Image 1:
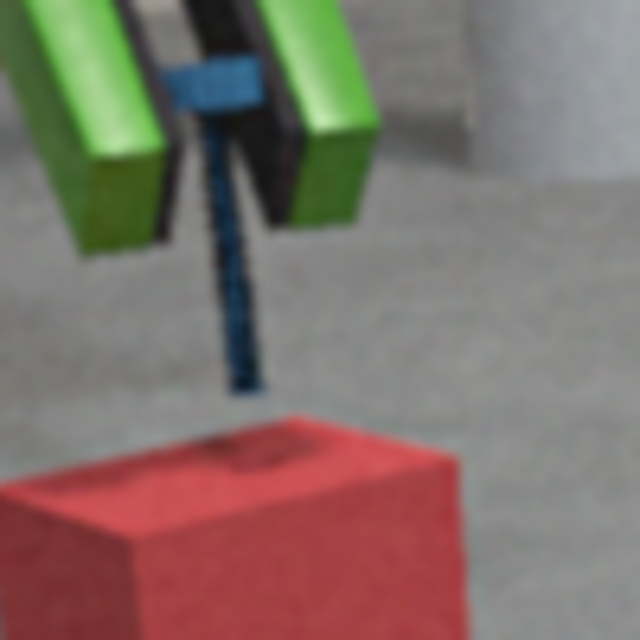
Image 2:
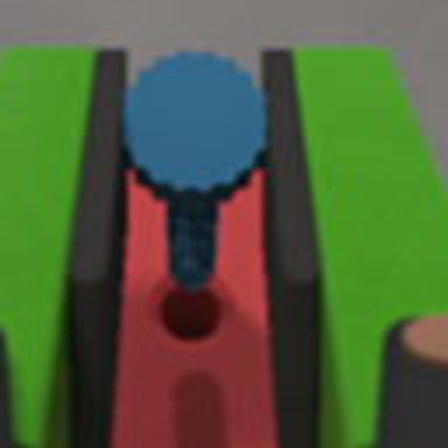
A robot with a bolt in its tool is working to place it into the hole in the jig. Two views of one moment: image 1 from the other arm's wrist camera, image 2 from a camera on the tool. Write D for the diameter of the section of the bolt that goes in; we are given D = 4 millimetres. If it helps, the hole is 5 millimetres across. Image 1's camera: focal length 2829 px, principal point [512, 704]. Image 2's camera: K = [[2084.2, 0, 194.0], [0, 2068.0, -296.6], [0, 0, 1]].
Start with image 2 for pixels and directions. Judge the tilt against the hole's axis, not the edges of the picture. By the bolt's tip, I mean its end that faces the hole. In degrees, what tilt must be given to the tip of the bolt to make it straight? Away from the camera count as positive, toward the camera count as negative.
-6°
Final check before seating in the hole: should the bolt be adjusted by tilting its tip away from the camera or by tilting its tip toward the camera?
It should be adjusted by tilting its tip 6° toward the camera.
